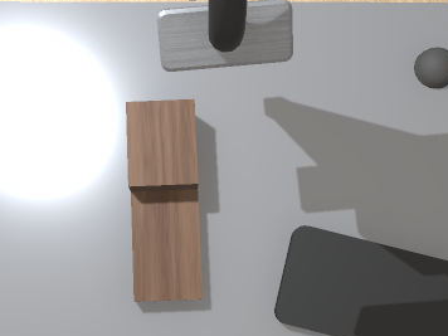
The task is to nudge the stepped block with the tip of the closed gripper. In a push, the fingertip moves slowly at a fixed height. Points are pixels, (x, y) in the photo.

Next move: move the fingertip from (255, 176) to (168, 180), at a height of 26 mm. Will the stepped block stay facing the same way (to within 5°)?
Yes
